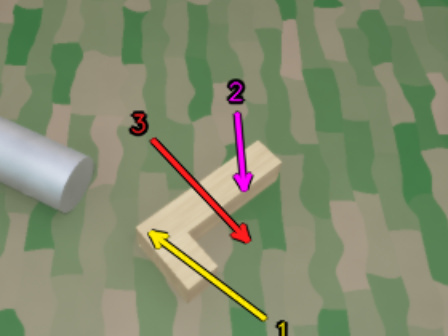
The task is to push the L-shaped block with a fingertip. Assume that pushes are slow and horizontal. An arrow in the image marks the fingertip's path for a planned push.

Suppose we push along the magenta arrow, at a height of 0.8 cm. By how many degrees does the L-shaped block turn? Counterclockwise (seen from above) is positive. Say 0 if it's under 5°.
-20
